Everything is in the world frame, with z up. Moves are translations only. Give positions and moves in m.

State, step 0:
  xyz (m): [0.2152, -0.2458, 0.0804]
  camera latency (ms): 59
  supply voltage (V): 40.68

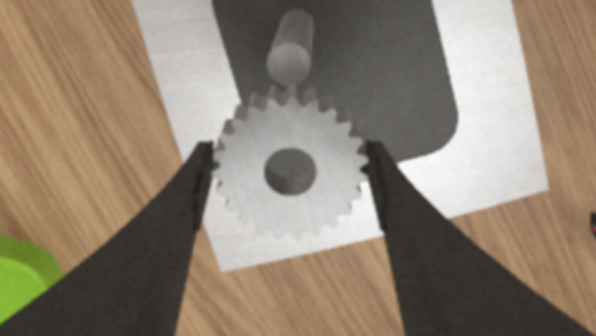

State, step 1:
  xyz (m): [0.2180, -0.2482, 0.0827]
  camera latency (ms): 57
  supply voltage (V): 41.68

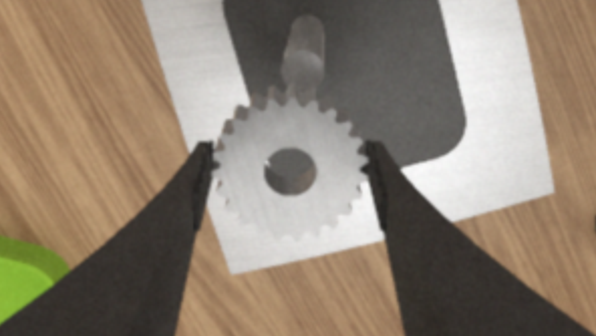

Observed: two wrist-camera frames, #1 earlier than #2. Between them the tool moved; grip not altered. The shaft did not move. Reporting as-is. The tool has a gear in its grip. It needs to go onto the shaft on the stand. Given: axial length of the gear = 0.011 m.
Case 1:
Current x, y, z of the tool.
[0.2180, -0.2482, 0.0827]
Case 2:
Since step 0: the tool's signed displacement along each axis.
[0.0028, -0.0024, 0.0023]
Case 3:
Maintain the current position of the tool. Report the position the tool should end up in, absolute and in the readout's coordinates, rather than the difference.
[0.2180, -0.2482, 0.0827]
